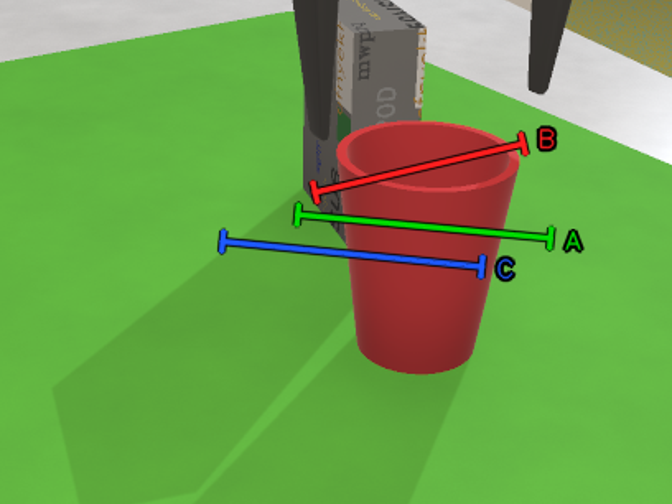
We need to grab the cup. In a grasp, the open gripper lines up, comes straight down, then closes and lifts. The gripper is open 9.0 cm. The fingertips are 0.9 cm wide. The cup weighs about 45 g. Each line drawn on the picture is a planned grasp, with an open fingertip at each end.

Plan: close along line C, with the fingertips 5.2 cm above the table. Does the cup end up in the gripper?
No
